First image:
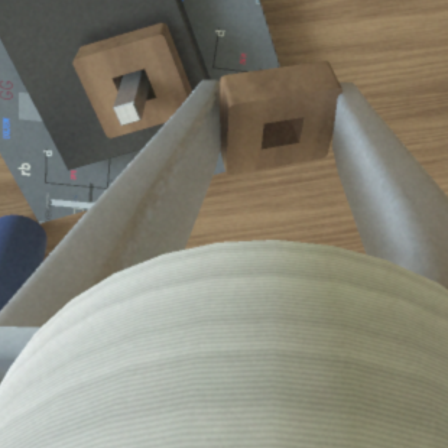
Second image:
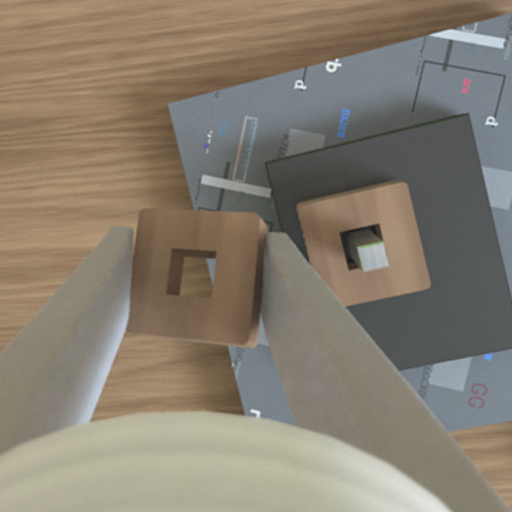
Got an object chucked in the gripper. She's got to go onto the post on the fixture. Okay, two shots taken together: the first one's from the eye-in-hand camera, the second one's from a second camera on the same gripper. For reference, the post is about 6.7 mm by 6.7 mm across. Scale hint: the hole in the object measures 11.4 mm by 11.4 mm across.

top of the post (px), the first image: (127, 114)
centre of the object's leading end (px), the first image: (271, 104)
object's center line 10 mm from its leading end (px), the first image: (281, 131)
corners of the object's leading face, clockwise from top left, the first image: (220, 75), (330, 59), (315, 130), (218, 146)
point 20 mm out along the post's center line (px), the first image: (117, 151)
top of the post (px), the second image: (373, 257)
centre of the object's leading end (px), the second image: (202, 280)
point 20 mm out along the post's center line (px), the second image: (387, 271)
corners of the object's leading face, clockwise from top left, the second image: (153, 218), (268, 223), (257, 348), (138, 335)
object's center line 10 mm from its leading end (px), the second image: (191, 273)
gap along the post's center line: 9.1 mm
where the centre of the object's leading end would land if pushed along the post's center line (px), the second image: (205, 273)
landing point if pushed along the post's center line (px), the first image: (269, 90)

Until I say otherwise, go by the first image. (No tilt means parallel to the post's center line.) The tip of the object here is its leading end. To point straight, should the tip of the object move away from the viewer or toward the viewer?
away

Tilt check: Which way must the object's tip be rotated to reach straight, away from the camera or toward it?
The tip must be rotated 19.2° away from the camera.

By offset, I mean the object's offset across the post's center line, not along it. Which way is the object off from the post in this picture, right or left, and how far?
Right, 42.4 mm

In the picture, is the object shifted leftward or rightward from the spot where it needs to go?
It's shifted rightward.

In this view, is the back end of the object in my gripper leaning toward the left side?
No

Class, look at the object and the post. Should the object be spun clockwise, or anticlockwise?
anticlockwise

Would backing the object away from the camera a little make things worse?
No

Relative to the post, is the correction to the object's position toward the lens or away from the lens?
Away from the lens

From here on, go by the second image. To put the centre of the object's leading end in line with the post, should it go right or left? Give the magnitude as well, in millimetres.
43.4 mm right

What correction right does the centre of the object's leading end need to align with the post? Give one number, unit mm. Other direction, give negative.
+43.4

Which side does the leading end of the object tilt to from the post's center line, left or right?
right

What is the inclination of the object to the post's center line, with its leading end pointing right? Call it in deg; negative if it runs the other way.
+10.6
